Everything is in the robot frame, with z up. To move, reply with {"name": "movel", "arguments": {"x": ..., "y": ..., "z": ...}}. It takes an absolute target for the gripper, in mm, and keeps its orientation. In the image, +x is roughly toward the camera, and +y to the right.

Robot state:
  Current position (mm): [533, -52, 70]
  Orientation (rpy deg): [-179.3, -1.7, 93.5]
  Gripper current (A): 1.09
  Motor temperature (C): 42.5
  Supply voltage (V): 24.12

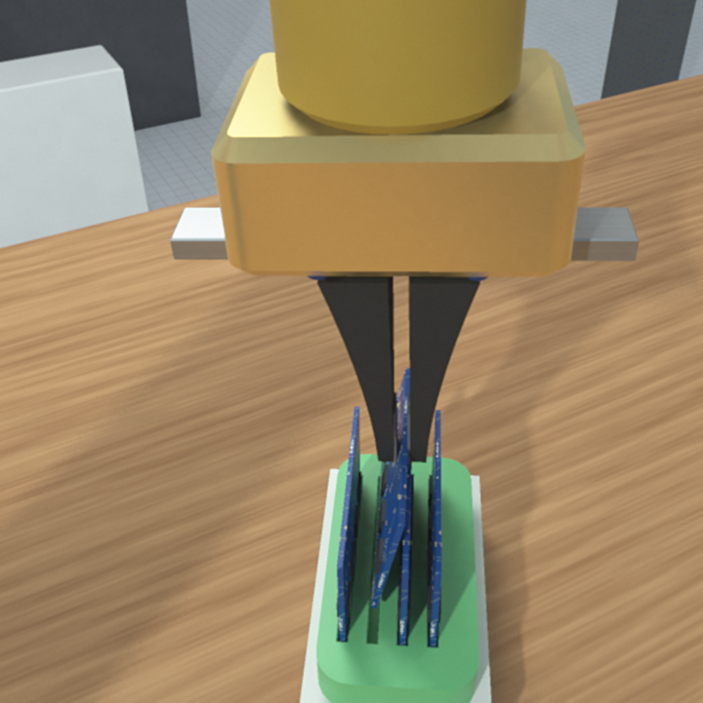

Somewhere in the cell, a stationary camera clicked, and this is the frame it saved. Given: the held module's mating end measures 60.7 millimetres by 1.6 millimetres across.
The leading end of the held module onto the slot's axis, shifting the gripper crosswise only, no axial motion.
{"name": "movel", "arguments": {"x": 541, "y": -51, "z": 70}}
